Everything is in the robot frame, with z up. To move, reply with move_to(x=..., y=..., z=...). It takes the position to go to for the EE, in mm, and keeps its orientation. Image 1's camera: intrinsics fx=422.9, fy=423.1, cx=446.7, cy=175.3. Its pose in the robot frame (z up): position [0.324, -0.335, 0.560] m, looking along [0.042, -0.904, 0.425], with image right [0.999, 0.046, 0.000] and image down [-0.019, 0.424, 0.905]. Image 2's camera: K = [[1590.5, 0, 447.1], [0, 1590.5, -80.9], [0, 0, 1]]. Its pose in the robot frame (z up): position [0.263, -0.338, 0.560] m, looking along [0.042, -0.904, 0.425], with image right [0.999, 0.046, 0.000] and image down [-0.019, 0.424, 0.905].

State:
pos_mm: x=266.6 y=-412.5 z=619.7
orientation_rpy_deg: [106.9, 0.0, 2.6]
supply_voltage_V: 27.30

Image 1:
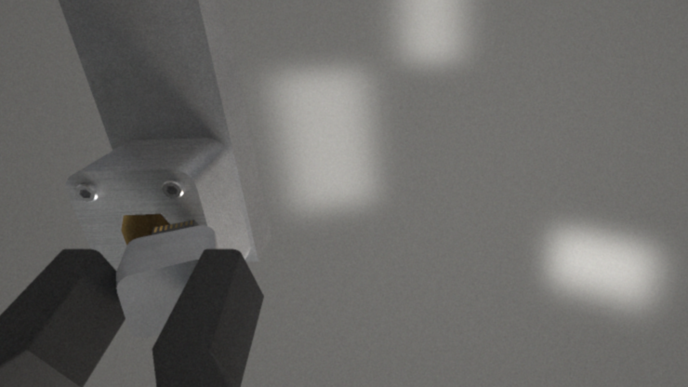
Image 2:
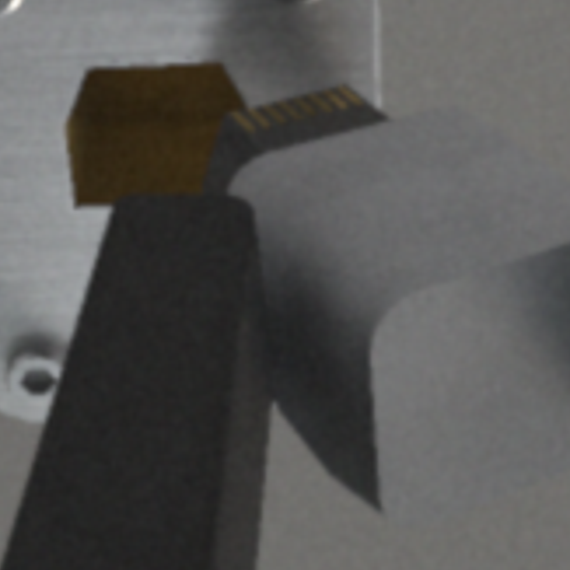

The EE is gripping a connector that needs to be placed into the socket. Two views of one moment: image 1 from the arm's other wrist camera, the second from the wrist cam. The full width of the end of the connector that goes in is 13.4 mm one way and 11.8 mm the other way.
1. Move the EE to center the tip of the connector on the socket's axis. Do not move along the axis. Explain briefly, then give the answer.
Now at x=266.6 y=-412.5 z=619.7
Move by x=-9.4 y=0.5 z=-1.3
x: 266.6 - 9.4 = 257.2
y: -412.5 + 0.5 = -412.0
z: 619.7 - 1.3 = 618.4
Answer: move_to(x=257.2, y=-412.0, z=618.4)
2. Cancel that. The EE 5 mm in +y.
move_to(x=266.6, y=-407.5, z=619.7)
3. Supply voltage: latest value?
27.30 V
